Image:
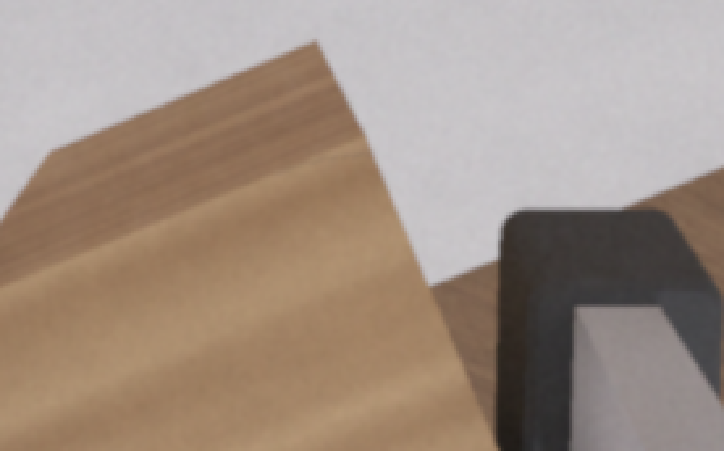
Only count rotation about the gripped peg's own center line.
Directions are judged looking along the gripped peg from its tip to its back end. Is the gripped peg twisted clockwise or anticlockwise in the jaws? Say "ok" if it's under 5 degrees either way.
Clockwise
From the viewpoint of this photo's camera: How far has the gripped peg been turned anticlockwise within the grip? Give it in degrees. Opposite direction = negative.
23
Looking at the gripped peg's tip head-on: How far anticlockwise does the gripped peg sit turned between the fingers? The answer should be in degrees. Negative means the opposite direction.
-23
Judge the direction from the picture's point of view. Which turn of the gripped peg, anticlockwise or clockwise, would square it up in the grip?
Clockwise
